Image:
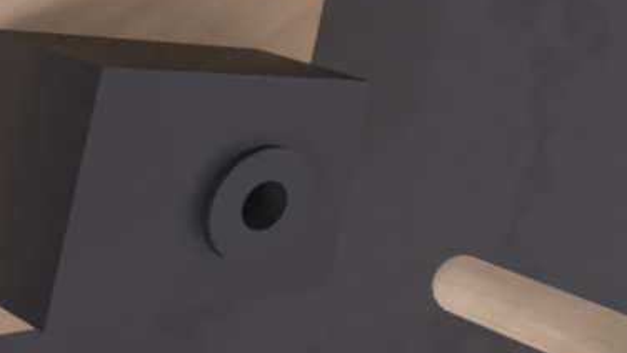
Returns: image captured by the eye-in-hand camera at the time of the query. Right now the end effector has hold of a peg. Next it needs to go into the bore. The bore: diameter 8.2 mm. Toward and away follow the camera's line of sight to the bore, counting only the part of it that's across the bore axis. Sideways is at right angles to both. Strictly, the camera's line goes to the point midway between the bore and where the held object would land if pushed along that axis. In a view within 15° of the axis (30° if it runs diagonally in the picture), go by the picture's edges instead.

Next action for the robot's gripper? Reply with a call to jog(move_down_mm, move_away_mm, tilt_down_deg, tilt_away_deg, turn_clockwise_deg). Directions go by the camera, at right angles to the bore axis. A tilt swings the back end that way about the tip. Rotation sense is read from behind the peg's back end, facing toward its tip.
jog(0.1, -0.1, 0, 0, 0)
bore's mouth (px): [265, 205]
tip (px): [441, 276]
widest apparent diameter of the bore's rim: 55 px
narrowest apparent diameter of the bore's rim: 40 px
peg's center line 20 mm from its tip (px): [550, 319]
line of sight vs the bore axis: 40.2°
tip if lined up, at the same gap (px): [440, 276]
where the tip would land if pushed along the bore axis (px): [266, 205]
